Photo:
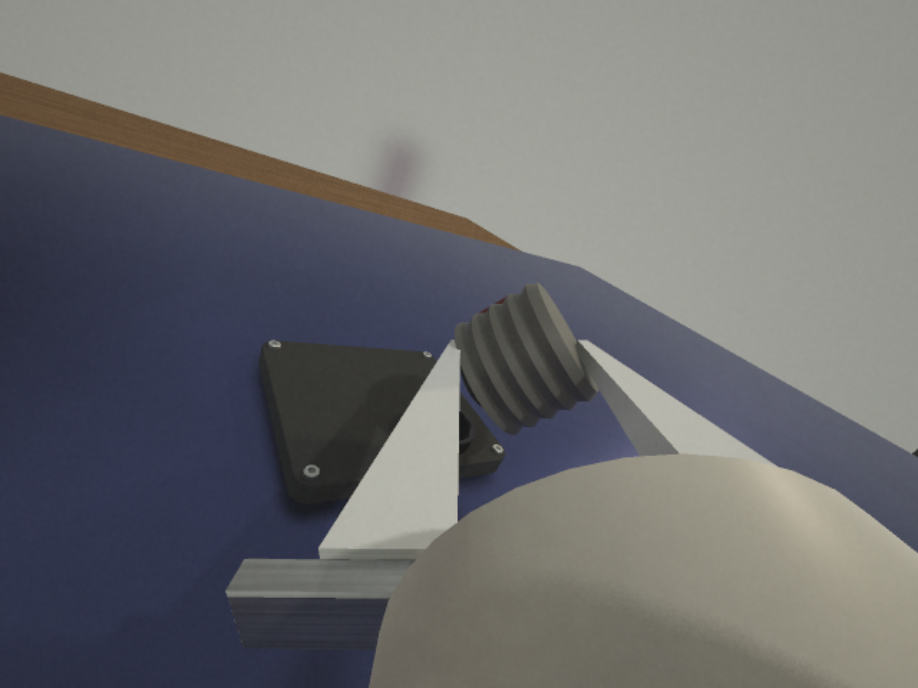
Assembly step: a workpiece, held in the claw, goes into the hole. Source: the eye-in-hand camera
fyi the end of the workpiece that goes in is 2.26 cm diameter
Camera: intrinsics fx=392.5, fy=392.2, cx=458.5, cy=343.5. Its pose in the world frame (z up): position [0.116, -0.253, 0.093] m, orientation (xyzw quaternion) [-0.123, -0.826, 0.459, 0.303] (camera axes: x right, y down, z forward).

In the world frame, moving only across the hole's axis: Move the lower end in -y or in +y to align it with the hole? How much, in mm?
9 mm -y

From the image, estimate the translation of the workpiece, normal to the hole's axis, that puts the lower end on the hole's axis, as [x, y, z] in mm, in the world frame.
[-2.1, -8.5, 0.0]

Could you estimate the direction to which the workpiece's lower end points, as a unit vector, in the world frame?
[0.41, -0.37, -0.84]

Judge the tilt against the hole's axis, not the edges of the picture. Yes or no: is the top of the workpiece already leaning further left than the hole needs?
no

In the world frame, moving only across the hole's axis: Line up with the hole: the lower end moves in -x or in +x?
-x

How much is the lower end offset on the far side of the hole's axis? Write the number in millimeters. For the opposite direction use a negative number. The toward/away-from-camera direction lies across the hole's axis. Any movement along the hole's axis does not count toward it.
-7
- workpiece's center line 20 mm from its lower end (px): (517, 362)
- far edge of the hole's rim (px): (451, 406)
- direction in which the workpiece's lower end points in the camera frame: [-0.82, 0.46, 0.33]
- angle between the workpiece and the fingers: 83 degrees
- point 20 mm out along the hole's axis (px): (462, 385)
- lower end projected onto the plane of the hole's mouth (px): (450, 433)
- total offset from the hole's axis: 9 mm
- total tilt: 33 degrees
